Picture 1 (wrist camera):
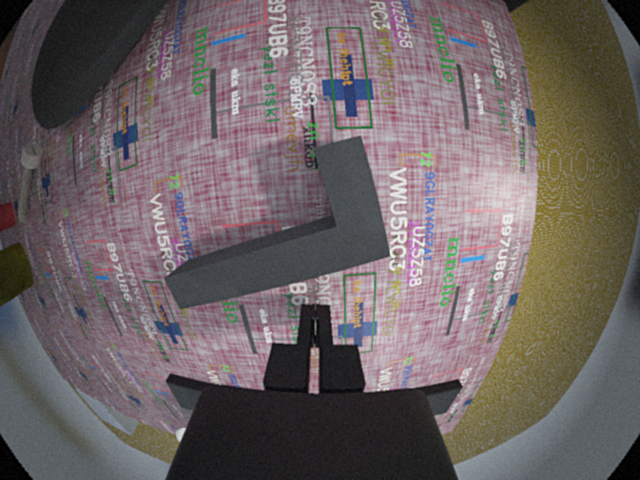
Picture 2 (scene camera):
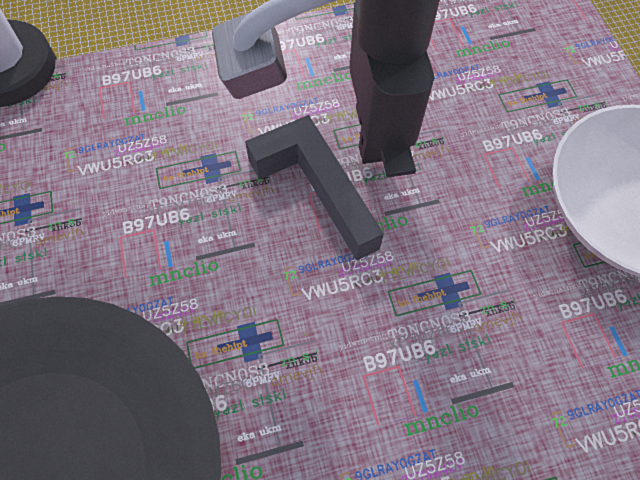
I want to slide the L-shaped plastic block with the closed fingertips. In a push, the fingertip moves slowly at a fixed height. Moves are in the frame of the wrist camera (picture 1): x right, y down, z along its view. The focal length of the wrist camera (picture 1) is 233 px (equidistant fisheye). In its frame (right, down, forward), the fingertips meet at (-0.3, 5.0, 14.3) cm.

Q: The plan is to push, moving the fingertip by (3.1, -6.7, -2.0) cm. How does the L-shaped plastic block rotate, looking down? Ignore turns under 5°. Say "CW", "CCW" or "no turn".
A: CCW

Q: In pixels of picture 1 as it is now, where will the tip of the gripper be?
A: (372, 209)

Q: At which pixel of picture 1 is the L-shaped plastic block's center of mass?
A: (284, 243)

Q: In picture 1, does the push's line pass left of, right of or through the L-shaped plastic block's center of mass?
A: Right of it

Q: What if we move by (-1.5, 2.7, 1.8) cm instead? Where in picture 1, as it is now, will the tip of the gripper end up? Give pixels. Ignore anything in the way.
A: (295, 344)

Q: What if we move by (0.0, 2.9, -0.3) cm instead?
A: (315, 359)
